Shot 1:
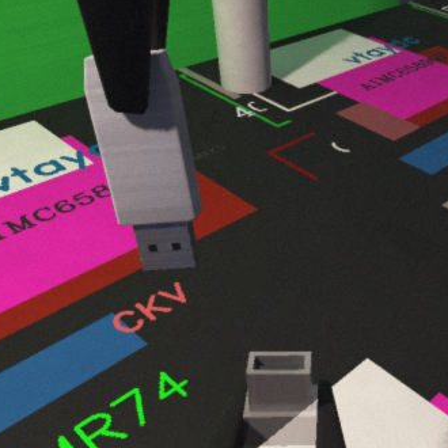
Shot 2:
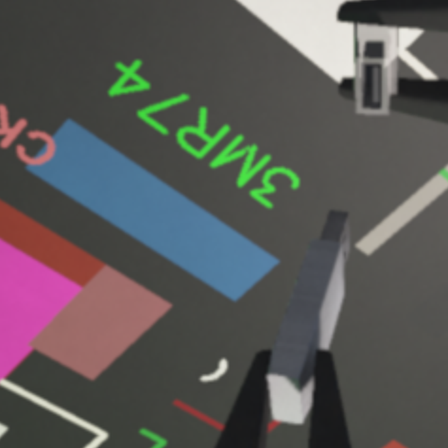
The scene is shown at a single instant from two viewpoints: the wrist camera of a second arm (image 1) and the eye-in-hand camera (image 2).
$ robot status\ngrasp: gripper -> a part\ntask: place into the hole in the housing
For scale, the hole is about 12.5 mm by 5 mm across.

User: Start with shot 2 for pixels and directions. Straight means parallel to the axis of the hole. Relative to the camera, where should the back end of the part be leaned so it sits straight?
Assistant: Toward the camera
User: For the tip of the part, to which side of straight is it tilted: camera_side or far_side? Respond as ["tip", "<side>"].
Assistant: ["tip", "camera_side"]
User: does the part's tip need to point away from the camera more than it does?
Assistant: yes
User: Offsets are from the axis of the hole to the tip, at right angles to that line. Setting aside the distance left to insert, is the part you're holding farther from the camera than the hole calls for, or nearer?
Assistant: Farther
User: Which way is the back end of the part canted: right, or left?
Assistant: It's canted left.
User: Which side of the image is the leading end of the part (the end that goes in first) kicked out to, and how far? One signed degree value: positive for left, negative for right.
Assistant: -7°
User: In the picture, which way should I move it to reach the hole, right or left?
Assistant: right
